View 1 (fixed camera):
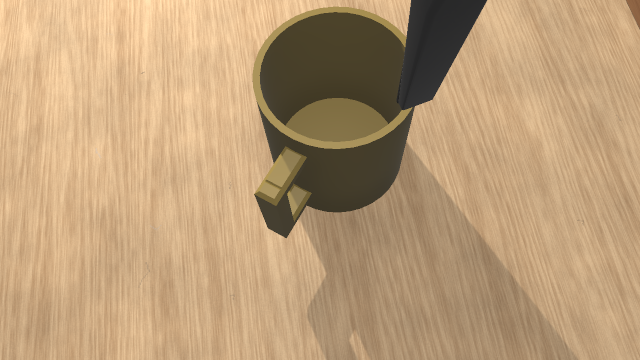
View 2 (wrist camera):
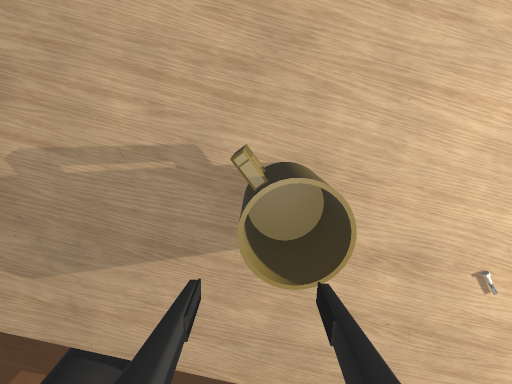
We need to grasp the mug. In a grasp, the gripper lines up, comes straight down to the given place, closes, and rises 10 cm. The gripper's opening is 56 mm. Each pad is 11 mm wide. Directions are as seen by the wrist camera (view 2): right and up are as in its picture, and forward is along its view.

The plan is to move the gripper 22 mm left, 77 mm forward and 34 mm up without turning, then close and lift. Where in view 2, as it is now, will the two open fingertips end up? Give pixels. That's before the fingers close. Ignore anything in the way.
(192, 208) and (266, 210)

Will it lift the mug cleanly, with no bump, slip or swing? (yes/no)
yes
